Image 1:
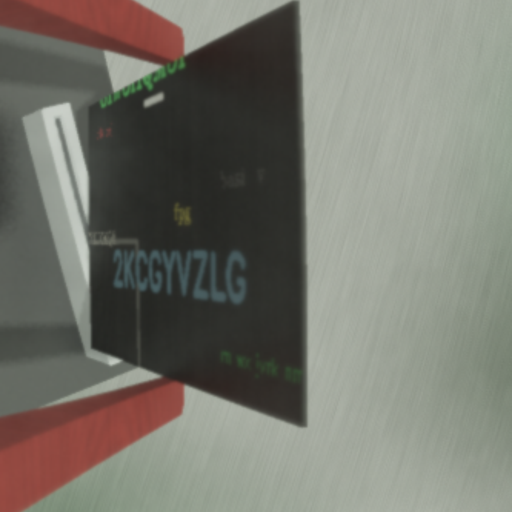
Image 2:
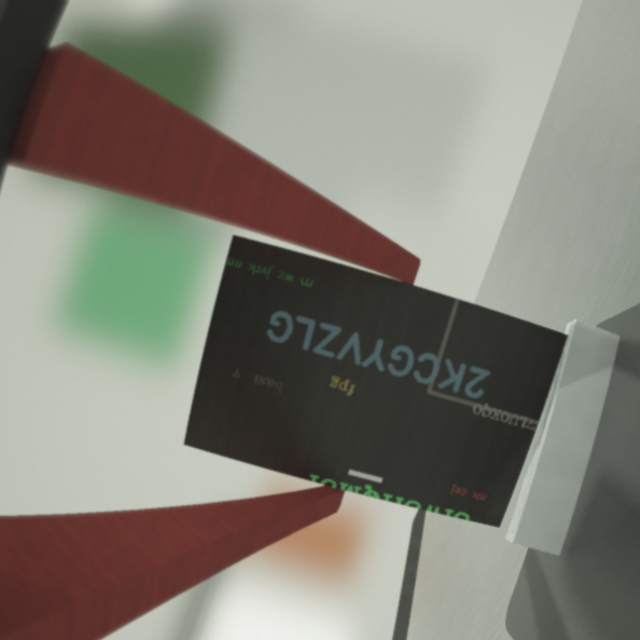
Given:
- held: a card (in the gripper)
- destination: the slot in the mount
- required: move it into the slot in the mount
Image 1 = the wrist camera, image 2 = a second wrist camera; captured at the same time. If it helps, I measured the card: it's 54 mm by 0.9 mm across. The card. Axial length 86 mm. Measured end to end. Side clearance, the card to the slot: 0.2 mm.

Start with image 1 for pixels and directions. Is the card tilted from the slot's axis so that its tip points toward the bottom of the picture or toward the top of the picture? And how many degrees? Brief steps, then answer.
Tip at [90, 227]
50 mm back along its center line: [183, 220]
If it were straight, that would be at [210, 225]
The difference has a component of 5.2 px toward the top of the picture
At about 6.07 px/mm, that's 5.2 / 6.07 = 0.9 mm
Its tail end leans asin(0.9 / 50) = 1° that way, so its tip points toward the bottom of the picture
Answer: 1° down
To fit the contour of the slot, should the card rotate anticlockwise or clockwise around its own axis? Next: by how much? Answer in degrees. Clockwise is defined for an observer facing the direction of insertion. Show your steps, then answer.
Across its tip, its midline runs from [89, 113] to [92, 342]
Matched to the slot, that would run from [59, 115] to [121, 336]
So it's rolled about 16° clockwise
Answer: 16° anticlockwise
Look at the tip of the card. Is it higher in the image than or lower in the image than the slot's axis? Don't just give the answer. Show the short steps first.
Tip at [90, 227], slot at [88, 235]
Gap along the axis ≈ 1.9 mm
Pushed straight in, it lands at [87, 227]
Its miss has a component of 8.5 px toward the top of the picture
Scale that way ≈ 4.46 px/mm
Offset = 8.5 / 4.46 = 1.9 mm
Answer: higher
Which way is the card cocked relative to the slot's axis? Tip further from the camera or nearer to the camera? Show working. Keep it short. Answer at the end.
Tip at [90, 227]
50 mm back along its center line: [183, 220]
If it were straight, that would be at [210, 225]
The difference has a component of 26.0 px nearer to the camera
At about 5.19 px/mm, that's 26.0 / 5.19 = 5.0 mm
Its tail end leans asin(5.0 / 50) = 6° that way, so its tip points further from the camera
Answer: further
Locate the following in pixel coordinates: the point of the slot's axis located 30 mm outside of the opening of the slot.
[151, 236]
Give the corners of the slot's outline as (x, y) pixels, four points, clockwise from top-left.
[56, 123], [62, 121], [121, 344], [116, 346]
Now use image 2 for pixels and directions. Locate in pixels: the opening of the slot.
[543, 429]
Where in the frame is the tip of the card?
[534, 434]
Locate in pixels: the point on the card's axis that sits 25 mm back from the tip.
[443, 409]
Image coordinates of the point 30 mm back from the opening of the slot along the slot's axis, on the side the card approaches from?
[434, 394]
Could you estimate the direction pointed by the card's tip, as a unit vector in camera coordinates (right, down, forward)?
[0.96, 0.27, 0.11]
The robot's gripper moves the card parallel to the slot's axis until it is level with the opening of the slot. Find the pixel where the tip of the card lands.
[540, 436]
